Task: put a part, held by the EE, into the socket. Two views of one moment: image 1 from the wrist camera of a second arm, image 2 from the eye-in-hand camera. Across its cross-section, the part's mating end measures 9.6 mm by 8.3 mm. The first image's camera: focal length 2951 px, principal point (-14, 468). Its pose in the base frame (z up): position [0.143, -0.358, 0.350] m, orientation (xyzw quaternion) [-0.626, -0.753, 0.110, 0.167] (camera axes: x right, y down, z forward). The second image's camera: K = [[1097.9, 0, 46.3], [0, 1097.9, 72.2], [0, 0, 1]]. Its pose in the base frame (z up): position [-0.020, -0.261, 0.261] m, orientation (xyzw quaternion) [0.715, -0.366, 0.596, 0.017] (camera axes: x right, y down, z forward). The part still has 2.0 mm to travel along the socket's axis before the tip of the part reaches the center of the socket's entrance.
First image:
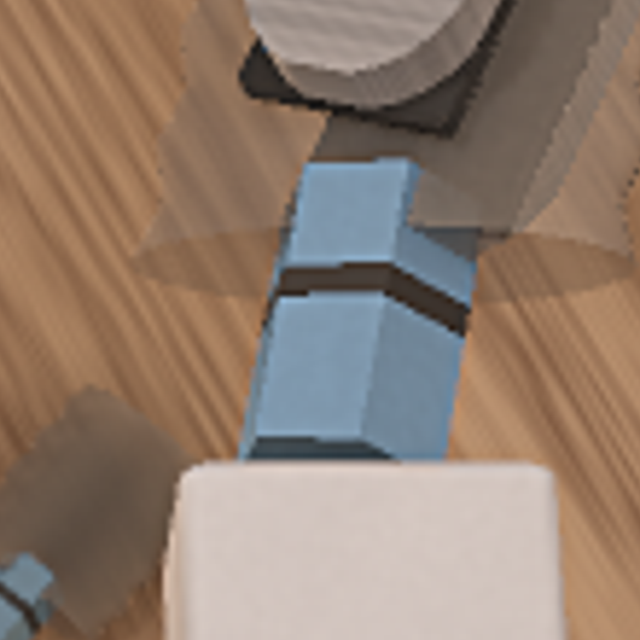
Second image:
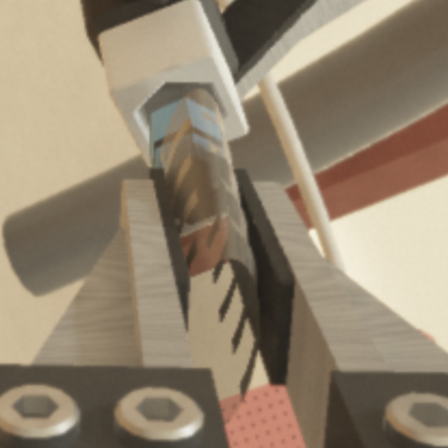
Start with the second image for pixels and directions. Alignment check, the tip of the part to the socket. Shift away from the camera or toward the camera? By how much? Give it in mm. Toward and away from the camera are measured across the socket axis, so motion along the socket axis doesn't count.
toward, 0.5 mm

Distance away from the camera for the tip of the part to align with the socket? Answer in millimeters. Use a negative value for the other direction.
-0.5

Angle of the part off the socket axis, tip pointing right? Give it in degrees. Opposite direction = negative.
3

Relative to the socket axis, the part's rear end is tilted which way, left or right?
left

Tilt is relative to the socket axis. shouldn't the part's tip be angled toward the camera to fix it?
yes

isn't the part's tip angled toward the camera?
no
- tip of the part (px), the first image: (336, 476)
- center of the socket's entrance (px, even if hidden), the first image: (350, 517)
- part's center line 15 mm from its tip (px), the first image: (390, 175)
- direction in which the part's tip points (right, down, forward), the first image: [-0.21, 0.91, -0.36]
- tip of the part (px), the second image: (183, 128)
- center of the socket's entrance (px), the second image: (180, 114)
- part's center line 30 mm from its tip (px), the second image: (210, 290)
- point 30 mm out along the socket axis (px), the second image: (231, 307)
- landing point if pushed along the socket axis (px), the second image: (180, 117)
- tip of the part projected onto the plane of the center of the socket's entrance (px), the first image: (338, 519)
